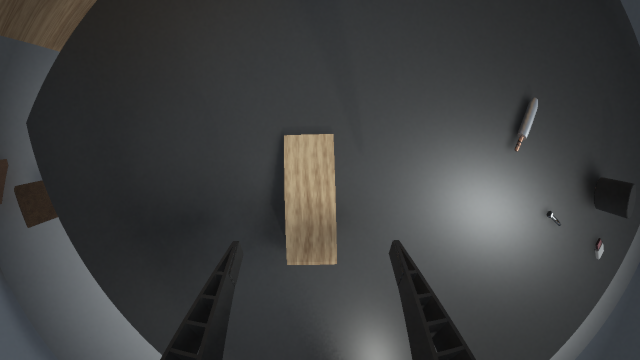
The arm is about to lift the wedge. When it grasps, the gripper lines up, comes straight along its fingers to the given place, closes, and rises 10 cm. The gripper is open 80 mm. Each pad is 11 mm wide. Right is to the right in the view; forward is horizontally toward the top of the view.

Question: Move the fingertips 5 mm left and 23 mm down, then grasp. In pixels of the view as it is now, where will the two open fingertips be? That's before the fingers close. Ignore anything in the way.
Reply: (243, 232) and (371, 231)

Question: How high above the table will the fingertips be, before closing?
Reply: 11 mm

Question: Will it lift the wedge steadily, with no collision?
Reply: Yes.

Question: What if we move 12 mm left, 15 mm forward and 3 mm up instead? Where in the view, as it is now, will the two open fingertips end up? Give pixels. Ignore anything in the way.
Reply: (216, 222) and (372, 223)

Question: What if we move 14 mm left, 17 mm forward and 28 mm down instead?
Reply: (231, 205) and (358, 205)

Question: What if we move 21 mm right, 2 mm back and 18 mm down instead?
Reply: (284, 239) and (413, 235)
